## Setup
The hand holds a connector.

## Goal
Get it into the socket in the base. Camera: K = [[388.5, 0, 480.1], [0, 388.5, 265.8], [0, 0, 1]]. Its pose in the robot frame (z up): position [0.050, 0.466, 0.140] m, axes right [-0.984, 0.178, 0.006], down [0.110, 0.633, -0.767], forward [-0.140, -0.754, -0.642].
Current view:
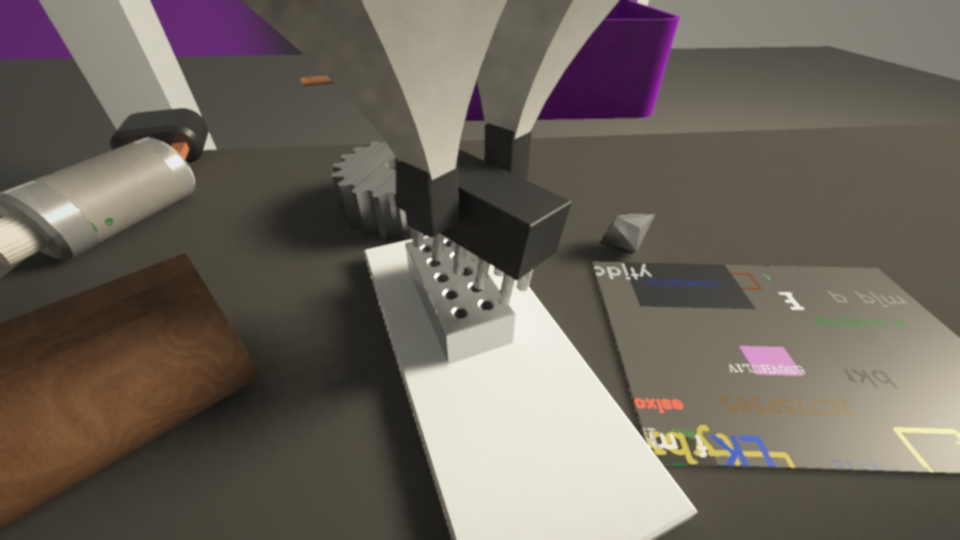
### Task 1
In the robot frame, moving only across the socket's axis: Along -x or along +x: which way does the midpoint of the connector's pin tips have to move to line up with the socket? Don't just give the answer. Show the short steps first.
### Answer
Move right ≈ -4.0 mm, along [-0.99, 0.12, 0.00]
Move farther from the camera ≈ 8.3 mm, along [-0.12, -0.99, 0.00]
x: -4.0 × -0.99 + 8.3 × -0.12 = 3.0 mm
Final answer: +x

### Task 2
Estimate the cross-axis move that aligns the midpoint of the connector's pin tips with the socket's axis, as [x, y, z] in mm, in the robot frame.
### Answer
[3.0, -8.7, 0.0]

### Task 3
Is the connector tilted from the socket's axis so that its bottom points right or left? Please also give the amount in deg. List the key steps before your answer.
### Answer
Bottom at (467, 265)
20 mm back along its center line: (476, 201)
If it were straight, that would be at (466, 202)
The difference has a component of 10.5 px right
At about 4.05 px/mm, that's 10.5 / 4.05 = 2.6 mm
Its rear end leans asin(2.6 / 20) = 7° that way, so its bottom points left
Final answer: 7° left

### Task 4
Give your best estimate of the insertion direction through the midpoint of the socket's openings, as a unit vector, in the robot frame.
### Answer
[0.00, 0.00, -1.00]

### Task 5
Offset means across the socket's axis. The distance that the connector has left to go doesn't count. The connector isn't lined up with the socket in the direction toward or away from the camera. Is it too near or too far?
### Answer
Too near

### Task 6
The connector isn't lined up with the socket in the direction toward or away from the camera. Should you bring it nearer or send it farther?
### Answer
Farther

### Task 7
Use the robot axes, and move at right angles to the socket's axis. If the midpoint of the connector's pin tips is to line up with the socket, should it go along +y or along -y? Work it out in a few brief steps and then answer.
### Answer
Move right ≈ -4.0 mm, along [-0.99, 0.12, 0.00]
Move farther from the camera ≈ 8.3 mm, along [-0.12, -0.99, 0.00]
y: -4.0 × 0.12 + 8.3 × -0.99 = -8.7 mm
Final answer: -y

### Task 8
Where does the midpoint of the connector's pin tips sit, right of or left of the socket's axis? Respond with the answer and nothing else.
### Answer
right

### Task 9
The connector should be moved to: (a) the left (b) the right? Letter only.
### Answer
a

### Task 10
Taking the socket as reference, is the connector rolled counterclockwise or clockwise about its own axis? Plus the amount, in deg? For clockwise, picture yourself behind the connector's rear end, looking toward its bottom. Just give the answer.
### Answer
27° counterclockwise

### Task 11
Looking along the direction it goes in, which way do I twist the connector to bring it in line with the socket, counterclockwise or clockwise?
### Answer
Twist it 27° clockwise.

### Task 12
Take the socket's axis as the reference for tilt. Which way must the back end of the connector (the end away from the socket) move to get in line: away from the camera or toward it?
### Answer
Toward it

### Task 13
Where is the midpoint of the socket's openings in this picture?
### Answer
(454, 274)

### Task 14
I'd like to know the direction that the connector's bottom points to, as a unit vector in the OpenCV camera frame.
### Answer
[-0.13, 0.78, 0.61]

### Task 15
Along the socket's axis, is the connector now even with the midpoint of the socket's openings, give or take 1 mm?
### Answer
no

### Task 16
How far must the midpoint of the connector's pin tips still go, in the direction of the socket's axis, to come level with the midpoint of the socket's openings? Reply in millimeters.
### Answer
10.3 mm

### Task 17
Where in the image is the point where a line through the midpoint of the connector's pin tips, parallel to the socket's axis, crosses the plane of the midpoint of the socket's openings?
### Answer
(468, 291)

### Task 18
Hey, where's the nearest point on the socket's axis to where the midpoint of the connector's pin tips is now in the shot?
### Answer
(453, 247)

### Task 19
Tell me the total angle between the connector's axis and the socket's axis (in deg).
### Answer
8
